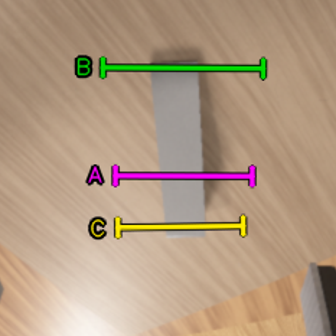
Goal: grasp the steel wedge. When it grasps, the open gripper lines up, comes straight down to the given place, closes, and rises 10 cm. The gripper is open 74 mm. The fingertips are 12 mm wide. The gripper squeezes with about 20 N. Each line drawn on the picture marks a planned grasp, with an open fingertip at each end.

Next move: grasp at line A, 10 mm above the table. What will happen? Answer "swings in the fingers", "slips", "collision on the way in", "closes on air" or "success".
success
